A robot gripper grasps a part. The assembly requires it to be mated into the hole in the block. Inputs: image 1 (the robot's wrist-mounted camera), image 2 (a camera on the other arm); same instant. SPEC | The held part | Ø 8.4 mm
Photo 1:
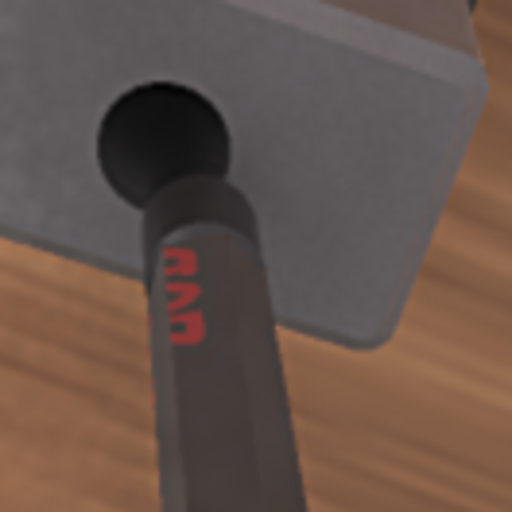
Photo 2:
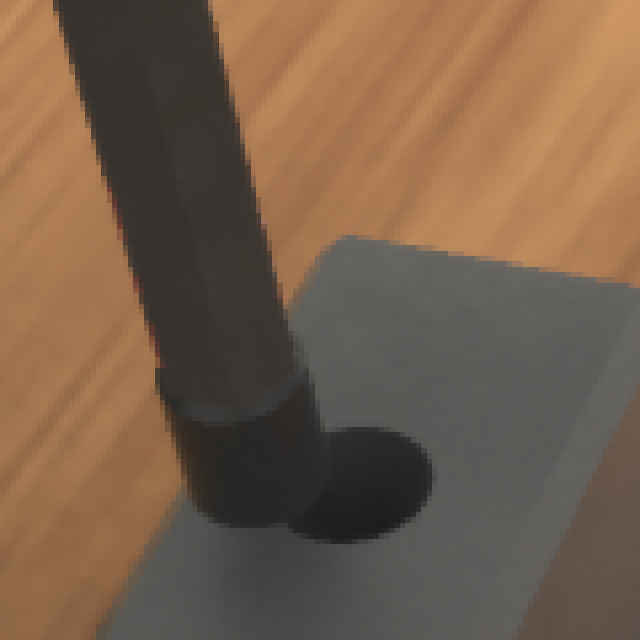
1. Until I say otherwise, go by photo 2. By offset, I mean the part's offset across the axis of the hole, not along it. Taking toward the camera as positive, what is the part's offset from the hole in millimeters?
1 mm

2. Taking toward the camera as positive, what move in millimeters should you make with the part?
-1 mm

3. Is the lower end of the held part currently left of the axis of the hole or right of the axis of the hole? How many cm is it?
0.5 cm left

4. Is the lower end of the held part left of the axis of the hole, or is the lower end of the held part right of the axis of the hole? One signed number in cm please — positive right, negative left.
-0.5

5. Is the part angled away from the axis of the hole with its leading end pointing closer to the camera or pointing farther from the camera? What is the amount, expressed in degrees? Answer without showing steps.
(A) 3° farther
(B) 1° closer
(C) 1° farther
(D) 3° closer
A

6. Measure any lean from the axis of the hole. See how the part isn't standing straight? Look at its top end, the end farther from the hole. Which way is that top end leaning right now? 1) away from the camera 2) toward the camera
2
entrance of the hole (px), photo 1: (164, 149)
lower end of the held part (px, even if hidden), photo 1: (199, 228)
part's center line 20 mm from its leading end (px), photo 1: (213, 345)
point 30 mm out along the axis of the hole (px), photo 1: (151, 325)
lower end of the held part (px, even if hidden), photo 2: (261, 484)
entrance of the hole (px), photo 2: (351, 484)
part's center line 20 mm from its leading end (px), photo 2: (195, 236)
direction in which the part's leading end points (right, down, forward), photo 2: [0.04, 0.58, 0.81]
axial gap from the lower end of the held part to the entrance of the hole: 0.3 cm
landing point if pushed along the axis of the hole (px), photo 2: (269, 518)
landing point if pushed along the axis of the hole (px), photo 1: (199, 213)

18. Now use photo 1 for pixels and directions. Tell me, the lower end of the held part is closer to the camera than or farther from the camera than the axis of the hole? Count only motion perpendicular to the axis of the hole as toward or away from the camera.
farther

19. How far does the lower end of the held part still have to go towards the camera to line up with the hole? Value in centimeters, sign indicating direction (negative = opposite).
0.4
